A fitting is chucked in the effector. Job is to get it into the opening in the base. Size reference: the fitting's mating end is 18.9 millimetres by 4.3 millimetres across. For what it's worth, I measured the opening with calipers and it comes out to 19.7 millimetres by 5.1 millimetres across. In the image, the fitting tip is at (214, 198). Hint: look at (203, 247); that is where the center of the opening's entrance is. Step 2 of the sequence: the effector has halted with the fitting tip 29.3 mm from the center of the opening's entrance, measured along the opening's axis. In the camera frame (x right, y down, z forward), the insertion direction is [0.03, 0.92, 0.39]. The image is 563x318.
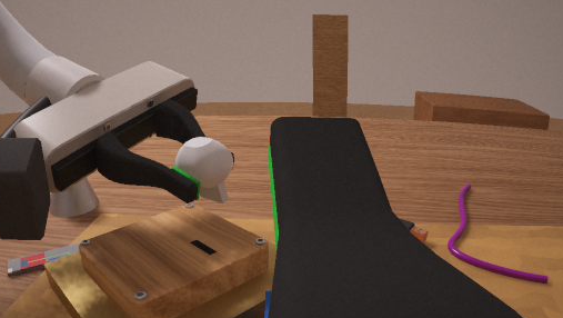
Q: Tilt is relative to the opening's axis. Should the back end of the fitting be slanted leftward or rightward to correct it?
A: It should be slanted rightward.
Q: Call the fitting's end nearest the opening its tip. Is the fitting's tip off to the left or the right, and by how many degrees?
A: The right, 11°
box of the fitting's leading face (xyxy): [201, 193, 228, 203]
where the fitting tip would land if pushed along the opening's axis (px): (217, 246)
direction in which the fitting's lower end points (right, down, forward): [0.21, 0.85, 0.48]
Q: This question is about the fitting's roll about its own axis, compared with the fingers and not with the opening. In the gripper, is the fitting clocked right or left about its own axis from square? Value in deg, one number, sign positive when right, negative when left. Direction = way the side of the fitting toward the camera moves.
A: -9
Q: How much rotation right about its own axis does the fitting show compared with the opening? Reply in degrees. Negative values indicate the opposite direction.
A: 4
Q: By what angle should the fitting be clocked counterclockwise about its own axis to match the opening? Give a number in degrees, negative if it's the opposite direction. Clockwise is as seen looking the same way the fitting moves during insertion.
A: -4
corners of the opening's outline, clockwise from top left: (189, 242), (196, 239), (217, 251), (209, 255)
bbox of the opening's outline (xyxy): [189, 239, 217, 255]
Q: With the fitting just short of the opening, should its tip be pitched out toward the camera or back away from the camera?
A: Out toward the camera
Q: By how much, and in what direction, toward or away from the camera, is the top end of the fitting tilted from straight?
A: 5° toward the camera
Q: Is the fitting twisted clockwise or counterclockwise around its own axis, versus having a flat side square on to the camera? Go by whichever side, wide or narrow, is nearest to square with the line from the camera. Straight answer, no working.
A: counterclockwise
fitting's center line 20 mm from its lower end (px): (204, 165)
